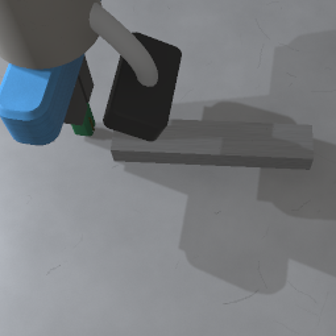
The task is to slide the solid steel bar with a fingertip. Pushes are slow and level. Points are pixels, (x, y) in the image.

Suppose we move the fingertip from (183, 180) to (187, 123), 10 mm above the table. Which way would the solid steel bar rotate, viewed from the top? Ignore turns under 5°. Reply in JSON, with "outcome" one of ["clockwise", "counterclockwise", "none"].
{"outcome": "clockwise"}
